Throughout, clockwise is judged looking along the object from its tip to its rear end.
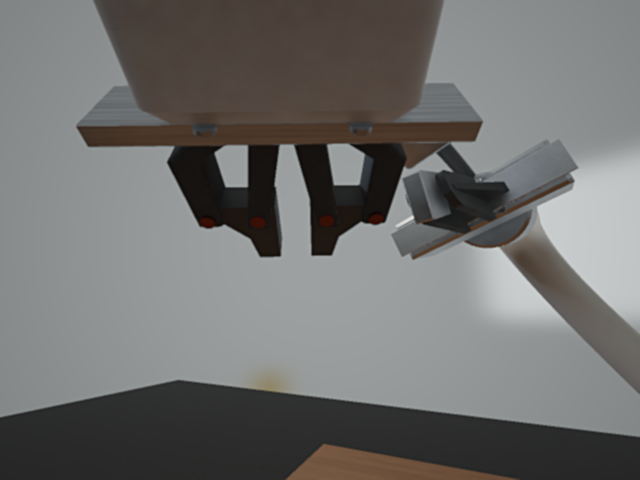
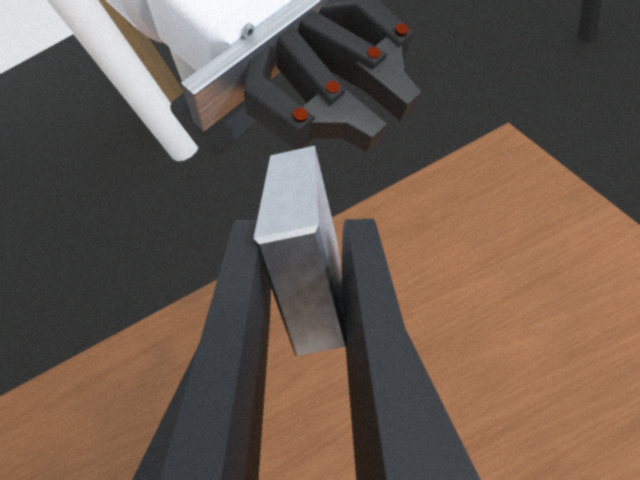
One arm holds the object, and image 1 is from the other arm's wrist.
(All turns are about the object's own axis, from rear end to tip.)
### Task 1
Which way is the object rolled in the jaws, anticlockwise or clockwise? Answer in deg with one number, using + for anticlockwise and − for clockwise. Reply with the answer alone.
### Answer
-13

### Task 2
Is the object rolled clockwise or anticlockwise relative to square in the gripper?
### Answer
Clockwise

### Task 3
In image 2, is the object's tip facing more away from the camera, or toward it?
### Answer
Away
